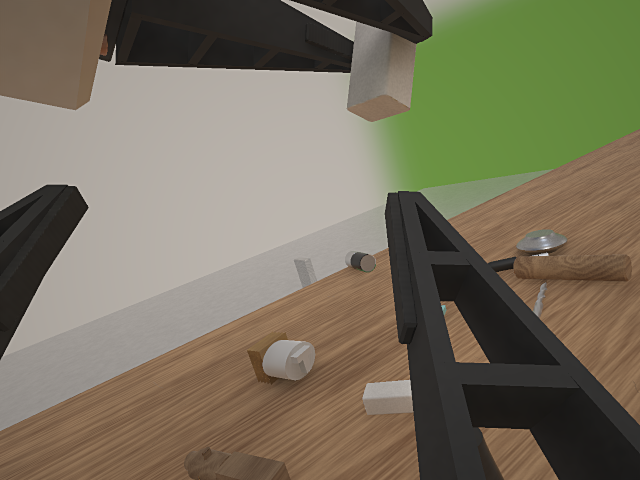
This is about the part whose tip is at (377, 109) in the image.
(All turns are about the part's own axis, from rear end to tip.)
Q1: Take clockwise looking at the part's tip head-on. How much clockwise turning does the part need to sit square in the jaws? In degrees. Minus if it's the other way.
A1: -6.5
